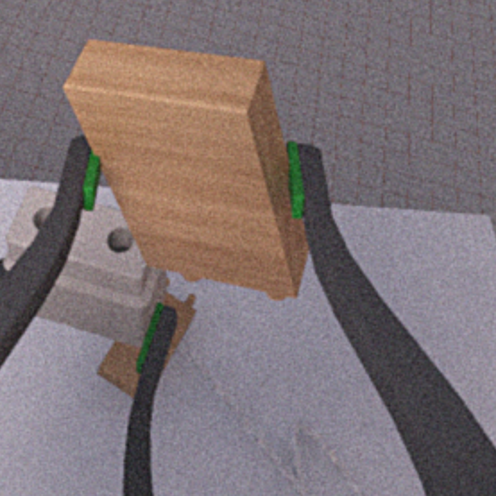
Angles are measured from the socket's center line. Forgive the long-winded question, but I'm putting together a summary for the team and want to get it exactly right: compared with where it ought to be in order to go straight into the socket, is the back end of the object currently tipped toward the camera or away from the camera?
Away

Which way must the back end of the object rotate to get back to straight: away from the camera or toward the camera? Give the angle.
Toward the camera, 4°

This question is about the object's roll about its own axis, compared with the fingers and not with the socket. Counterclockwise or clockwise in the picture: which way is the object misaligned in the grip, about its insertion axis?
clockwise

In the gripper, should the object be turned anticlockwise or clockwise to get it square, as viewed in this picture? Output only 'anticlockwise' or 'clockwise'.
anticlockwise

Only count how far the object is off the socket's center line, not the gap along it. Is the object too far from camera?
No

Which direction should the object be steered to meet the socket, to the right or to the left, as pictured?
It should be steered to the left.

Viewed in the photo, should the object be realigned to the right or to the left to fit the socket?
Left

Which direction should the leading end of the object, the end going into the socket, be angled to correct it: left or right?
left

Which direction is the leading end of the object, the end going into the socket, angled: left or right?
right

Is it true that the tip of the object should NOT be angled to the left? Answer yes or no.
no

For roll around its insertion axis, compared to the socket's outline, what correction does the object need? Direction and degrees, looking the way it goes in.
Counterclockwise 3°

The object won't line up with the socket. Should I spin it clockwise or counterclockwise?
Spin it 3° counterclockwise.

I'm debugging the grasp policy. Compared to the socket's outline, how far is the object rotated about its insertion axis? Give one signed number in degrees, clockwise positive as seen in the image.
3°
